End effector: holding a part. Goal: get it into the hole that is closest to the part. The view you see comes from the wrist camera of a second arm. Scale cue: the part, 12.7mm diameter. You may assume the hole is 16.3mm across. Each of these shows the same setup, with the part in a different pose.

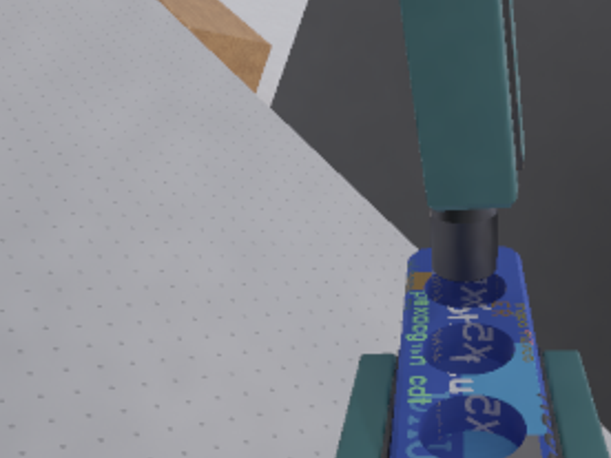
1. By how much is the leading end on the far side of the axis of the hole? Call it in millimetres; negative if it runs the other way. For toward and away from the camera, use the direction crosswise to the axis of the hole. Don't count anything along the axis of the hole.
0
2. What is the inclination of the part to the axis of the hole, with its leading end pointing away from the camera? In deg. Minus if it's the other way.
0.0
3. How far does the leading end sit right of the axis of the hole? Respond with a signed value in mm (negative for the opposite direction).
0
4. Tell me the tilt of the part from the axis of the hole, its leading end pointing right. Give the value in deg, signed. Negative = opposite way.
-0.2
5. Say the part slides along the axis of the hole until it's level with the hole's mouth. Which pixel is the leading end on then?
[465, 287]

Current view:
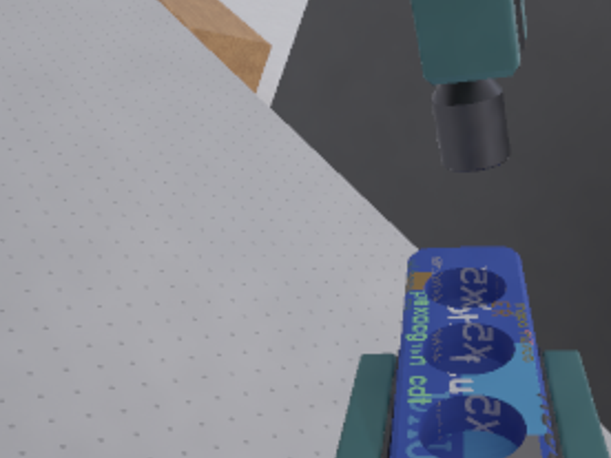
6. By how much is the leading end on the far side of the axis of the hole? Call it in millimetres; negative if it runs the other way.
0
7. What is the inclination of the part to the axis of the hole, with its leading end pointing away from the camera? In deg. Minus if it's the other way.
-0.7
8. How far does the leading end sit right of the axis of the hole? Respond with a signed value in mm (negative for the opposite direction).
+2
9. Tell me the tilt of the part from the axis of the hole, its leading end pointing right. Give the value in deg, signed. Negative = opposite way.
+7.0
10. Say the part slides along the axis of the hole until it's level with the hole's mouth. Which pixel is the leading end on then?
[477, 287]

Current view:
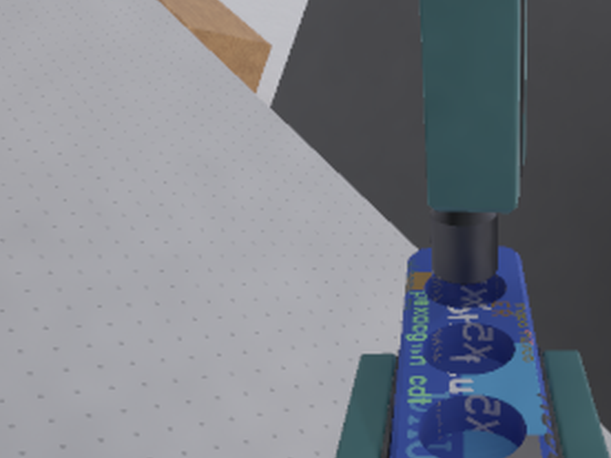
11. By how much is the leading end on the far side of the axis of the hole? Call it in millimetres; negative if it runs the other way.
0
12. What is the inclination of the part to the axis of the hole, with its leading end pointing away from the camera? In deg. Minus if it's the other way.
0.0
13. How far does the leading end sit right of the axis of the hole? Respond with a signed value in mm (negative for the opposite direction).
0
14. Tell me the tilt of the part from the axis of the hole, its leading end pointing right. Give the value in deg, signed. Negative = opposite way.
0.0
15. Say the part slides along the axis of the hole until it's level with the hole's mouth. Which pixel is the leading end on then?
[465, 287]

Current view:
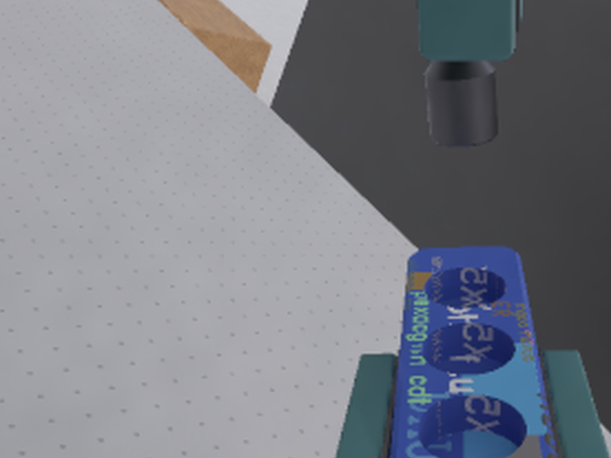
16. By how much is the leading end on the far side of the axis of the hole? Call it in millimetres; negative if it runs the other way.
+5
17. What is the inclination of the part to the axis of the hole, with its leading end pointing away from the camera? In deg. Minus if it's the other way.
-0.7
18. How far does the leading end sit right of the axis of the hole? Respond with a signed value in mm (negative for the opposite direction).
0
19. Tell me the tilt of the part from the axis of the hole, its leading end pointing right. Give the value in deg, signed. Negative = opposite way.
+3.2
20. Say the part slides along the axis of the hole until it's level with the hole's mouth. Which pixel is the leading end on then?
[467, 275]

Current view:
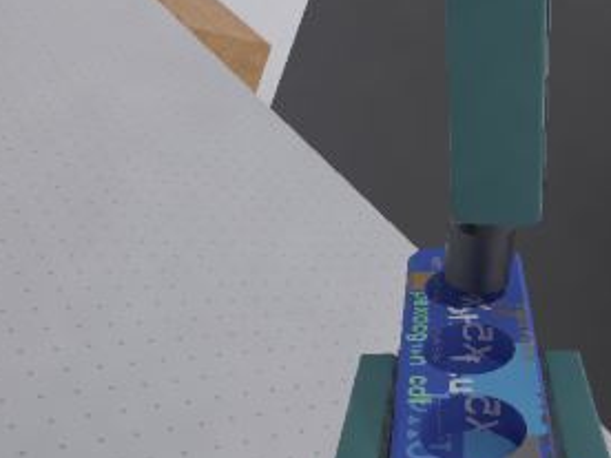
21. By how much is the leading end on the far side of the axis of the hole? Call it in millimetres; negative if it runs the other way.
0
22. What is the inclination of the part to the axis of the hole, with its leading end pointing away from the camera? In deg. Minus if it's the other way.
+0.7
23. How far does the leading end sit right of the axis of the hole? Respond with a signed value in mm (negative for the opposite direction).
+2
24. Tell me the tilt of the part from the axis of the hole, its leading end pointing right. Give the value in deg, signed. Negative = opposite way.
-6.4
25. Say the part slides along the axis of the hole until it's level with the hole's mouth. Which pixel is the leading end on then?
[476, 287]

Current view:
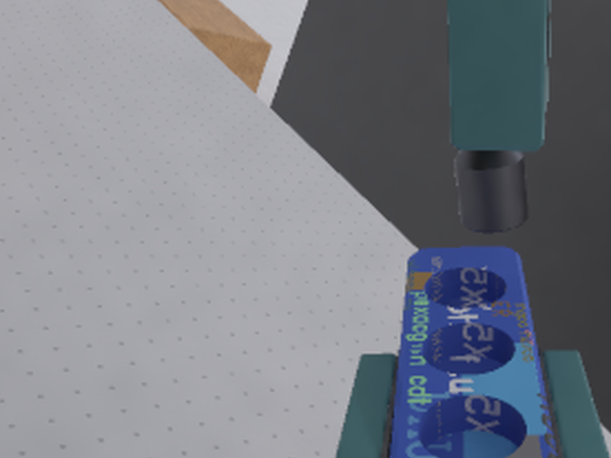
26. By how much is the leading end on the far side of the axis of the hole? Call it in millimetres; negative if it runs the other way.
-1
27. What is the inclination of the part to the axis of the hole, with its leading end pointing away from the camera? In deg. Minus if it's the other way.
-1.8
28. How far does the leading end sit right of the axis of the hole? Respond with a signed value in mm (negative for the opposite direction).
+6
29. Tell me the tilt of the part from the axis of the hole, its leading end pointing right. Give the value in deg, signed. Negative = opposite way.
+4.9
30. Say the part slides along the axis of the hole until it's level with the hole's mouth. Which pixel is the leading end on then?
[494, 288]

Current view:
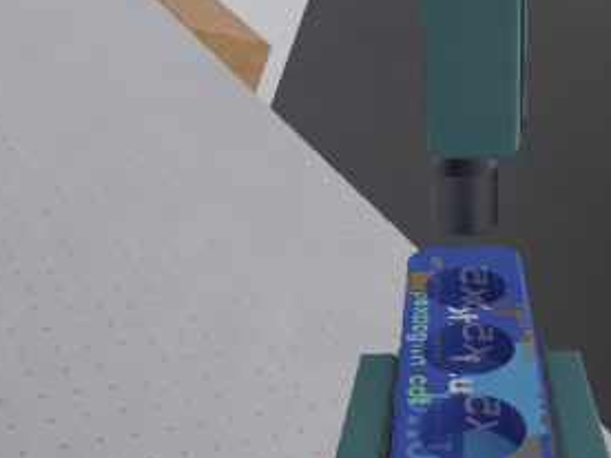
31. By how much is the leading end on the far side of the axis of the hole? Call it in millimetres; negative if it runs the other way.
+4
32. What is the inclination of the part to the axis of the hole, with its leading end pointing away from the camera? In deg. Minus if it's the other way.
+2.4
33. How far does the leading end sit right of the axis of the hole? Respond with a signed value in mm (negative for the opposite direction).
0
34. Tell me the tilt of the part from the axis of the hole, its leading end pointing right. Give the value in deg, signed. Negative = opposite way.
+0.4
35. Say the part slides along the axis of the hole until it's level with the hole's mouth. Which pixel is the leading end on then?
[466, 276]

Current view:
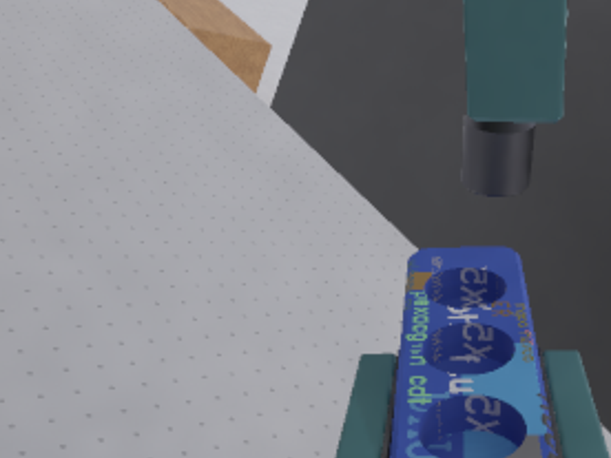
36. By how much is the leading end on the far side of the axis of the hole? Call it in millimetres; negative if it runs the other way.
-1
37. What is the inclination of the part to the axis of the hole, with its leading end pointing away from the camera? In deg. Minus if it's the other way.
+3.6
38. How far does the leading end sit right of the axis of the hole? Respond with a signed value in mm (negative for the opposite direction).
+6
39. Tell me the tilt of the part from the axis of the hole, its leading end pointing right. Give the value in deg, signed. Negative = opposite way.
-3.9
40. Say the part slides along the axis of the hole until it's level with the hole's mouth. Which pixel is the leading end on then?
[495, 288]
